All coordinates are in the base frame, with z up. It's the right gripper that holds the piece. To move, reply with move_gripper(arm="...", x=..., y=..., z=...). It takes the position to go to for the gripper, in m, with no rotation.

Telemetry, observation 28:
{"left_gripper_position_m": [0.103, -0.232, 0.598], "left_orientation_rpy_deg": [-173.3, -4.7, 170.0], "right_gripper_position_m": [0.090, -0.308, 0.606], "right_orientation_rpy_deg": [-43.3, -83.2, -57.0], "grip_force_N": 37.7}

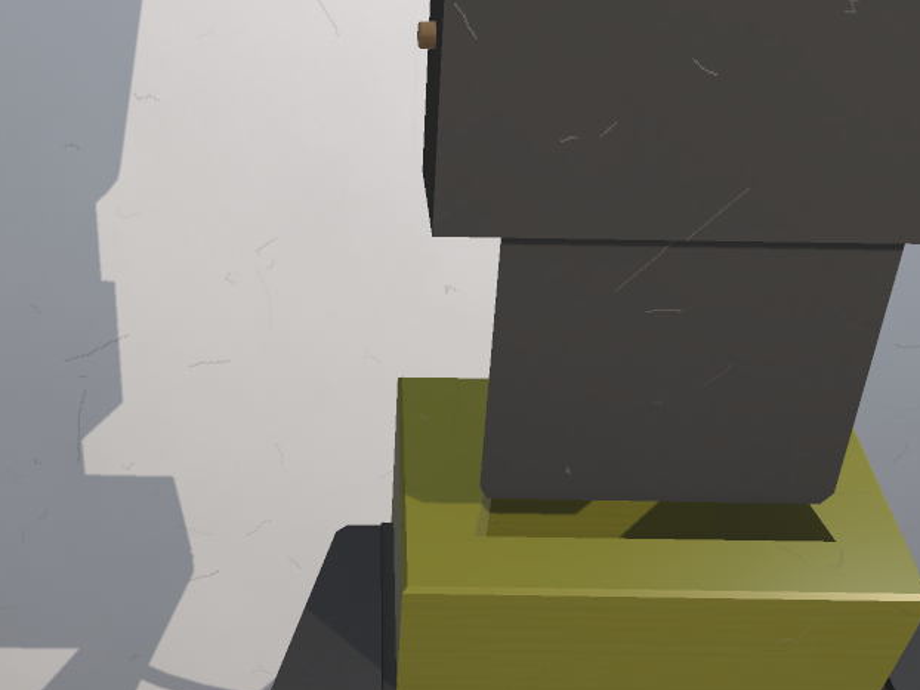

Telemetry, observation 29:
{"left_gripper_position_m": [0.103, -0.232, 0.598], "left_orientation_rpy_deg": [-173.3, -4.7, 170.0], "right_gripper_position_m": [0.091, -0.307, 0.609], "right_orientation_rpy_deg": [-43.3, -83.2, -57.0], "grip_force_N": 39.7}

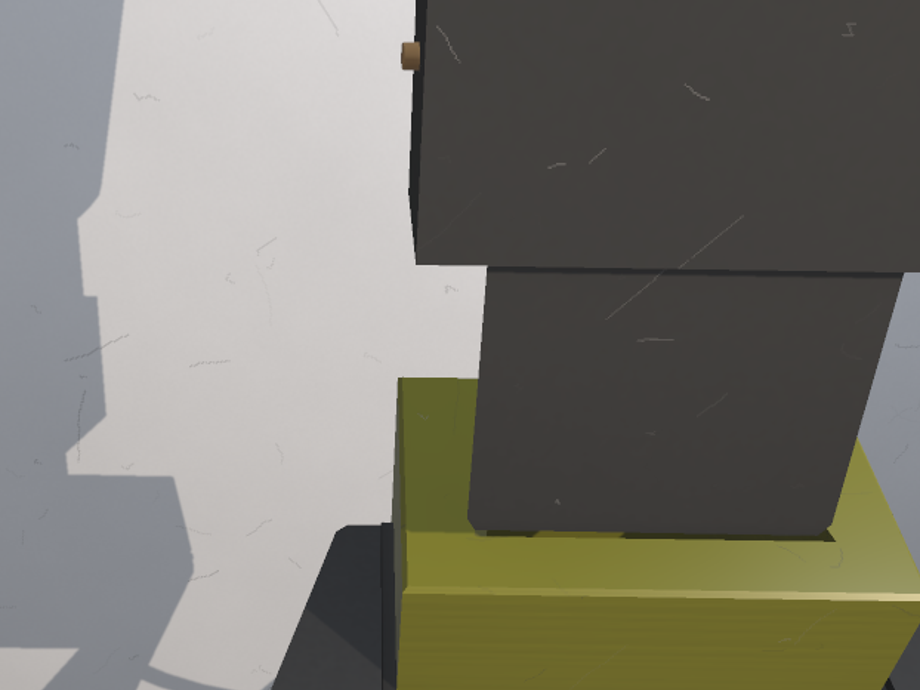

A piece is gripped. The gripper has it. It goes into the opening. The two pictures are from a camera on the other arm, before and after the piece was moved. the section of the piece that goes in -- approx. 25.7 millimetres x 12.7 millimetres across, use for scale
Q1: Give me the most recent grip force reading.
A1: 39.7 N
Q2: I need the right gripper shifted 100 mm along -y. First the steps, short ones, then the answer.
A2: Now at [0.091, -0.307, 0.609]
Move by [0.000, -0.100, 0.000]
x: 0.091 + 0.000 = 0.091
y: -0.307 - 0.100 = -0.407
z: 0.609 + 0.000 = 0.609
Answer: move_gripper(arm="right", x=0.091, y=-0.407, z=0.609)
